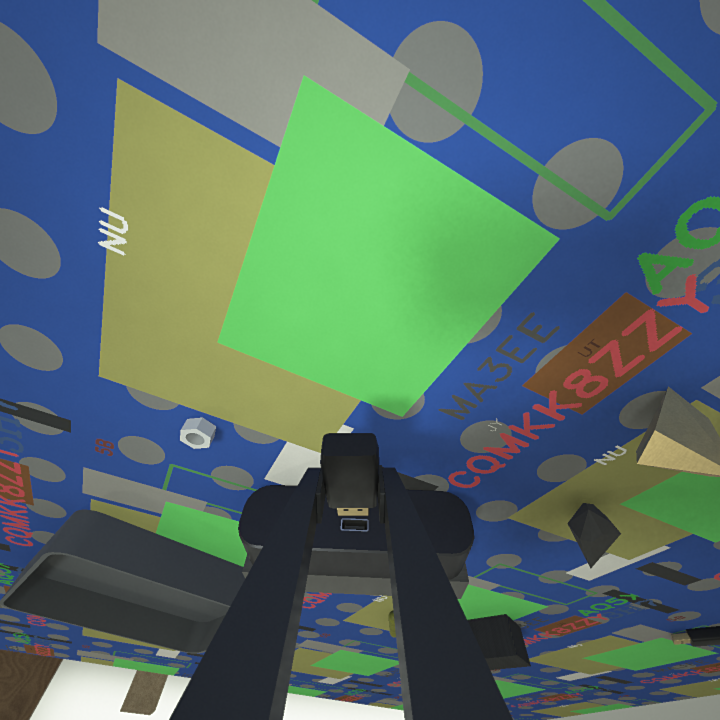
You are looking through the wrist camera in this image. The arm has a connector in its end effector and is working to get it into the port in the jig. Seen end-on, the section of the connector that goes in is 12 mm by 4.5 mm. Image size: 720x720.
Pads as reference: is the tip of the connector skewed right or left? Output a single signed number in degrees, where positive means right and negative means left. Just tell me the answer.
1
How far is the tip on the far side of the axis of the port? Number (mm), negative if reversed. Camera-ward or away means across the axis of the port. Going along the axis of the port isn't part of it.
-11.0
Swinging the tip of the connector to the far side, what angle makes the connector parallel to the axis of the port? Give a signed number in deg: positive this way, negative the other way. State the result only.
-7
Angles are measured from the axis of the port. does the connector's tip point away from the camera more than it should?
yes
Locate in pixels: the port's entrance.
(354, 524)
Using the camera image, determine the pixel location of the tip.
(353, 510)
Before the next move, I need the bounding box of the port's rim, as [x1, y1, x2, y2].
[341, 519, 367, 530]
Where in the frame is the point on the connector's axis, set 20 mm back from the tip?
(351, 487)
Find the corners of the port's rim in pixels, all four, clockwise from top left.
(342, 519), (367, 520), (367, 530), (341, 529)
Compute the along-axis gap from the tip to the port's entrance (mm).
33.8
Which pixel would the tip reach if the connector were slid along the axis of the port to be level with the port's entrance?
(354, 548)
